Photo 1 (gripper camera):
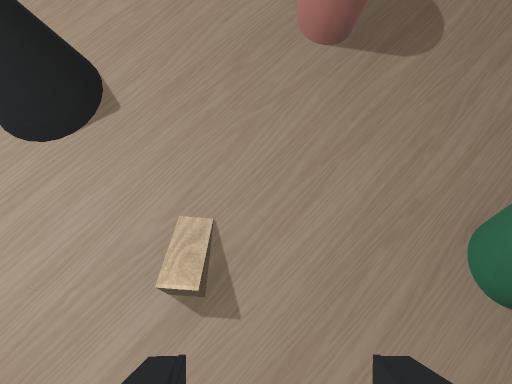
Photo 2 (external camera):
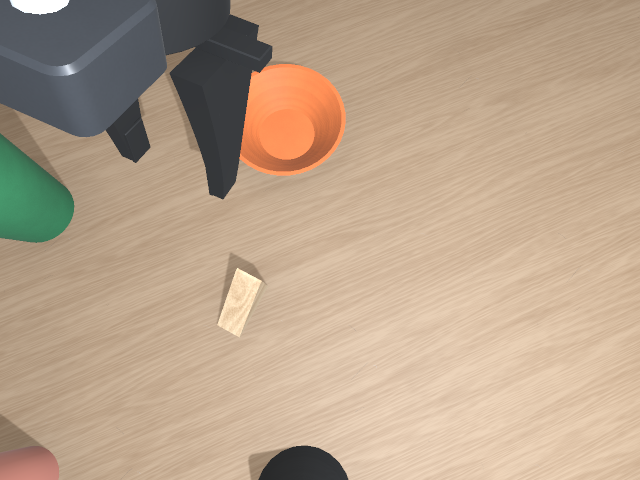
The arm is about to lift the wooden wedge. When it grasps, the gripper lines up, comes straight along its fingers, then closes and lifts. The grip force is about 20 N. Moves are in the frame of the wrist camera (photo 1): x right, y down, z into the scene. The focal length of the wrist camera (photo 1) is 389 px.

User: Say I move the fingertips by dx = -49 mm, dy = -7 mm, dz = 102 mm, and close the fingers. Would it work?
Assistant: No.

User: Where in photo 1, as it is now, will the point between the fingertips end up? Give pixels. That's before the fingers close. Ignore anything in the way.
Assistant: (172, 271)

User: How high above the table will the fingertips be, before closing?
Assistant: 43 mm

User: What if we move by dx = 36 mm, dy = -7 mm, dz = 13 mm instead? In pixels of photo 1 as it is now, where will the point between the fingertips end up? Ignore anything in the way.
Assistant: (403, 334)

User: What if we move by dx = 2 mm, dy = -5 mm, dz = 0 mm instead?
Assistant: (287, 363)
